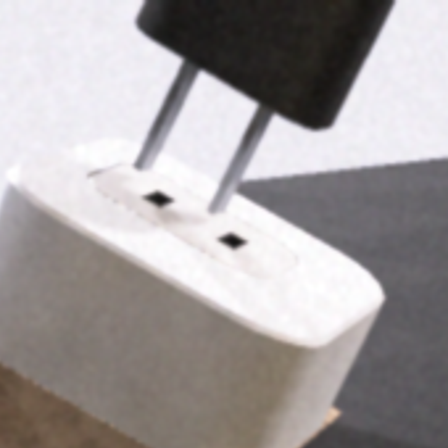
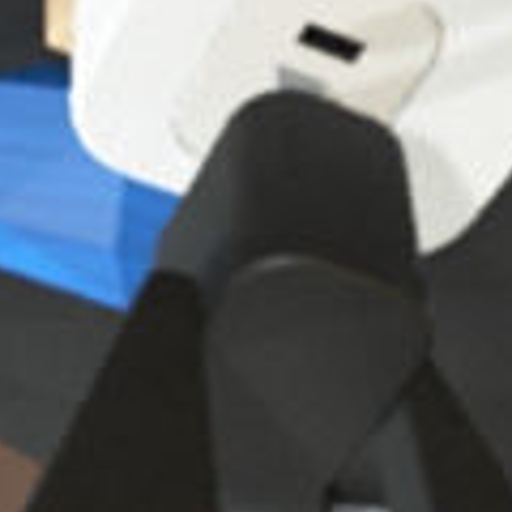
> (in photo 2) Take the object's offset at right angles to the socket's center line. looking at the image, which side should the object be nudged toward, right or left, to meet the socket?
right
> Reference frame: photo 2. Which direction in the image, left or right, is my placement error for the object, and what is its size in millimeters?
Left, 4.3 mm
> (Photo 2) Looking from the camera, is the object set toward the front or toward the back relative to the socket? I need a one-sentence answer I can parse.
It is set toward the back.
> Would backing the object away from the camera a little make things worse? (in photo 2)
Yes
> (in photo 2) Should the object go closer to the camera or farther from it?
Closer
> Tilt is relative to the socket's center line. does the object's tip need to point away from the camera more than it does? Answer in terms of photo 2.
no
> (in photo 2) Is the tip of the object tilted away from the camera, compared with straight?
Yes
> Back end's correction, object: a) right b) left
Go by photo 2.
a
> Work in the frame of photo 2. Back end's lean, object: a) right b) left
b
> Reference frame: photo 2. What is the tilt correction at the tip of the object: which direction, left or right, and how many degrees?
Left, 3°
